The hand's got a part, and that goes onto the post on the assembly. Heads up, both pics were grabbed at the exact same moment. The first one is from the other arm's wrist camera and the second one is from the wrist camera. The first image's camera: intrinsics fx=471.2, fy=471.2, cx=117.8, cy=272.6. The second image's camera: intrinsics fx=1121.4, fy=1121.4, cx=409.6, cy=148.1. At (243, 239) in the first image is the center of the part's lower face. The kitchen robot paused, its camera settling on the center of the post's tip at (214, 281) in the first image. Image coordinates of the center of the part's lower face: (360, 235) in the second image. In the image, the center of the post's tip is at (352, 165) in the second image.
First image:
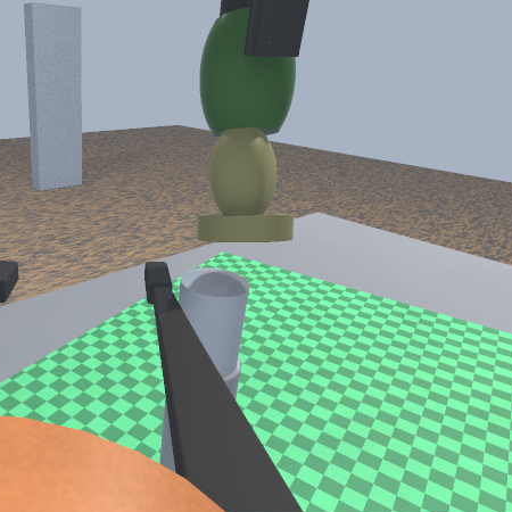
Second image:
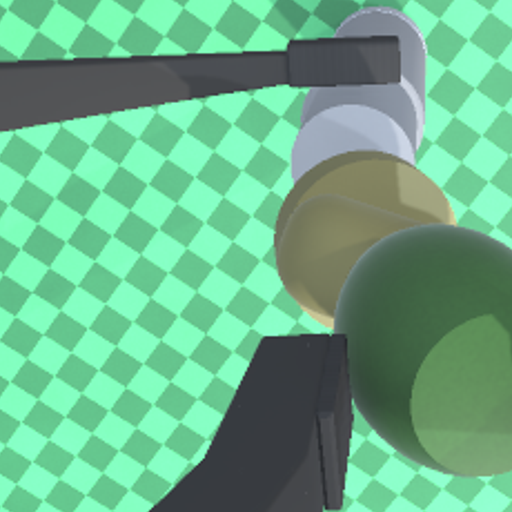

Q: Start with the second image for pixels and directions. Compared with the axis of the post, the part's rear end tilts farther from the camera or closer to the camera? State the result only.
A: closer
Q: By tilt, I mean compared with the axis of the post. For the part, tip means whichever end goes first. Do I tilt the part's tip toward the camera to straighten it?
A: Yes.
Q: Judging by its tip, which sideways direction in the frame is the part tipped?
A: Left
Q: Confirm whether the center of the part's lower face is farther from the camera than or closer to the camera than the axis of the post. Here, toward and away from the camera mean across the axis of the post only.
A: farther
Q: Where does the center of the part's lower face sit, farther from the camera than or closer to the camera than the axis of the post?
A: farther
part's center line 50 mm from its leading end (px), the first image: (246, 87)
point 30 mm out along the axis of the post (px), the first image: (225, 198)
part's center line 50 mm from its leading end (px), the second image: (443, 334)
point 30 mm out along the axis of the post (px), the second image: (340, 217)
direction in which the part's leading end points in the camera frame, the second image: [-0.27, -0.20, 0.94]
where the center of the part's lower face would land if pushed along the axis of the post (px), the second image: (365, 208)
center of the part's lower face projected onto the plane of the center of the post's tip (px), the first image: (237, 279)
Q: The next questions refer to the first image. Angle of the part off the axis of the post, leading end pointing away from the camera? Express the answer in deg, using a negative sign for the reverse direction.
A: -16
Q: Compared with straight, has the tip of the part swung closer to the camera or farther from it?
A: closer
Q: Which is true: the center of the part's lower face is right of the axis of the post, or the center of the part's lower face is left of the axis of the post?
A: right
